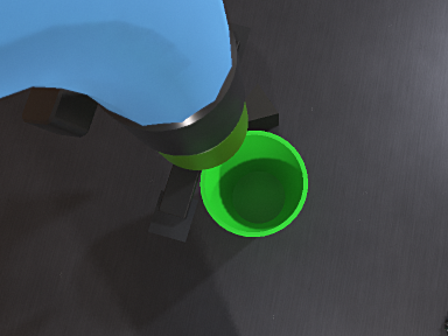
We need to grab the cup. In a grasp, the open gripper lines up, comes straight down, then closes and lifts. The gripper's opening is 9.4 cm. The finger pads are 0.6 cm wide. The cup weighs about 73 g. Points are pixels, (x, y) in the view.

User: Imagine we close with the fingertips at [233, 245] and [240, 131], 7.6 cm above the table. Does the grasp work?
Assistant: Yes
